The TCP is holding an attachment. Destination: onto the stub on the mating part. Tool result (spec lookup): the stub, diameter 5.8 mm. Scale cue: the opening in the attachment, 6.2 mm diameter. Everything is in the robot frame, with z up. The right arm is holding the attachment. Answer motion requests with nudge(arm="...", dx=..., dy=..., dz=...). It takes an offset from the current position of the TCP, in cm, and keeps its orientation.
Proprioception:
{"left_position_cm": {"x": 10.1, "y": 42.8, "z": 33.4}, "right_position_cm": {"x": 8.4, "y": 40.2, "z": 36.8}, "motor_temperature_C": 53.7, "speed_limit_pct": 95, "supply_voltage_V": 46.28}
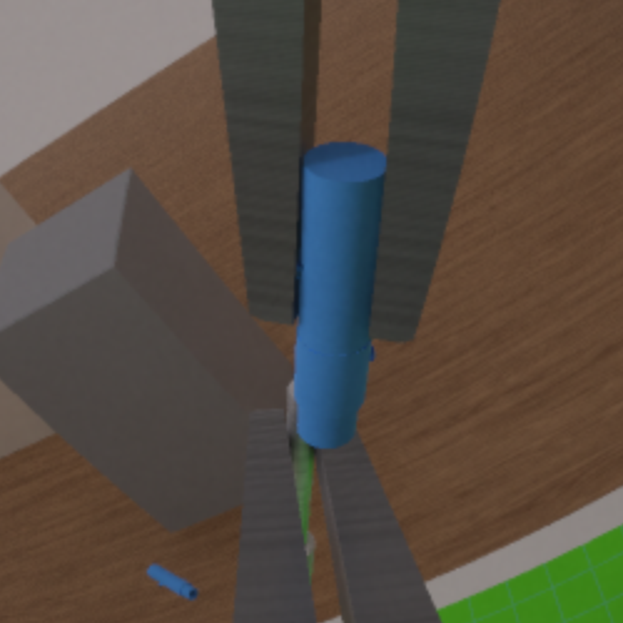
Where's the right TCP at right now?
{"x": 8.4, "y": 40.2, "z": 36.8}

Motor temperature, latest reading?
53.7 C
